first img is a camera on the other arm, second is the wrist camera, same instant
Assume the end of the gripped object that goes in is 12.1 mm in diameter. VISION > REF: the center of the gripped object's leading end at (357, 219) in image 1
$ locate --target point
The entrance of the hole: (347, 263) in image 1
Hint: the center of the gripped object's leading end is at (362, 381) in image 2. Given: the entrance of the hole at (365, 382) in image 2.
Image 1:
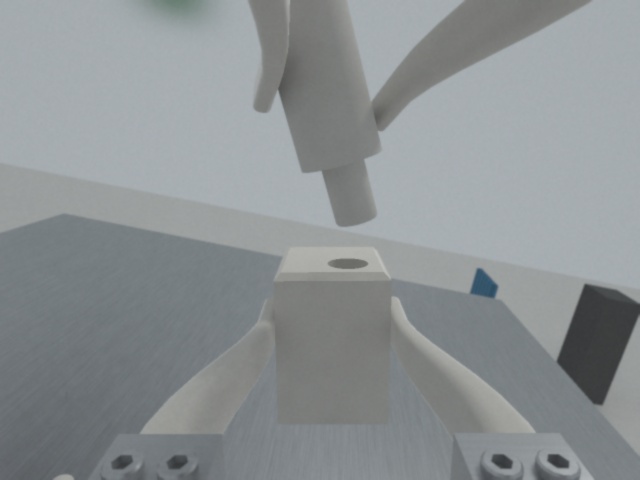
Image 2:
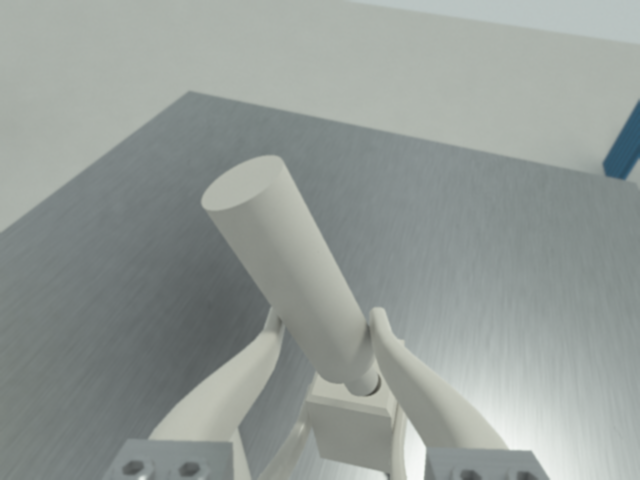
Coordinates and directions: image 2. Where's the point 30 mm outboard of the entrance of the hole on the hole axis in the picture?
(360, 332)

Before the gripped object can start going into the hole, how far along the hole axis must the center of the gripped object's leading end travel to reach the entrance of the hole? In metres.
0.0156 m

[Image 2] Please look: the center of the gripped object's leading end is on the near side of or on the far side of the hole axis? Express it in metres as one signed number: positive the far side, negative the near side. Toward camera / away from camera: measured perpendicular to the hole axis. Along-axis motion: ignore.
-0.0105

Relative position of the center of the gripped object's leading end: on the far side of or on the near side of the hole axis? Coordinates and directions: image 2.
Near side

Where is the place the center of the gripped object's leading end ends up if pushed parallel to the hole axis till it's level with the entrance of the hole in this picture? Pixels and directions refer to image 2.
(365, 406)

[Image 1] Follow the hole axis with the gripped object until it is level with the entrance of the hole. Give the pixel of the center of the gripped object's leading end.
(356, 272)

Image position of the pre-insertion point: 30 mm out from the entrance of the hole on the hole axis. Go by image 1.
(348, 167)

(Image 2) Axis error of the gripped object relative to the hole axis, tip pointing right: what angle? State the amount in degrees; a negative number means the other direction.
16

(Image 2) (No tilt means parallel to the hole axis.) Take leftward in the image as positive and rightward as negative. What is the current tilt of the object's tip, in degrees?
-16°

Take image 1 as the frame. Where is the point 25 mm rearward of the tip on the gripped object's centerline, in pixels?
(334, 132)

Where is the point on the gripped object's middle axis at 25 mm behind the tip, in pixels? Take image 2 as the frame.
(337, 340)
